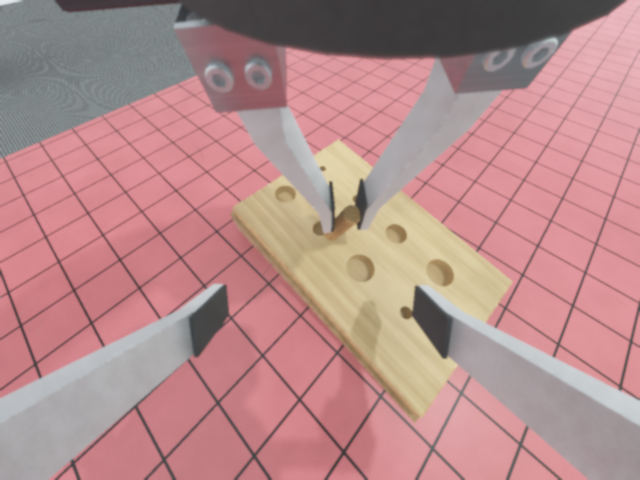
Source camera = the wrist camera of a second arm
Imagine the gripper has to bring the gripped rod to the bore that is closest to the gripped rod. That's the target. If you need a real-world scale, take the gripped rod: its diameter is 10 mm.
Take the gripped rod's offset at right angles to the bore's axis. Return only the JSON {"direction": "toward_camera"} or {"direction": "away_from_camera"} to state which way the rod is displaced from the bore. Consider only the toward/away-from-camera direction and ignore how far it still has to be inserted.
{"direction": "toward_camera"}
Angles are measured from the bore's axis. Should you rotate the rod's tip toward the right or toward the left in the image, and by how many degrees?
Toward the right, 12°
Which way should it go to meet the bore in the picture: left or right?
Left
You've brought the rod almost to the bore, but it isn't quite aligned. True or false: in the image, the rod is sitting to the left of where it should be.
False
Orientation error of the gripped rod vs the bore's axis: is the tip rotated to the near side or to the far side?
Far side
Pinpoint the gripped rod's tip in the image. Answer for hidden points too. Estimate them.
x=330, y=233
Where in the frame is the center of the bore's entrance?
x=320, y=228
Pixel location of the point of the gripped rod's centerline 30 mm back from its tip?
x=348, y=217
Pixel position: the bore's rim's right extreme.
x=328, y=230
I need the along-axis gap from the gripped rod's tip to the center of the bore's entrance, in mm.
2 mm
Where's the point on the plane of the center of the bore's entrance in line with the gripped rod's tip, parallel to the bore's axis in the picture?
x=330, y=235
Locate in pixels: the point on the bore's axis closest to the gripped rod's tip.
x=321, y=227
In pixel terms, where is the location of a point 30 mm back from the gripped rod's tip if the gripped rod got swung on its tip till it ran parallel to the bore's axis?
x=337, y=209
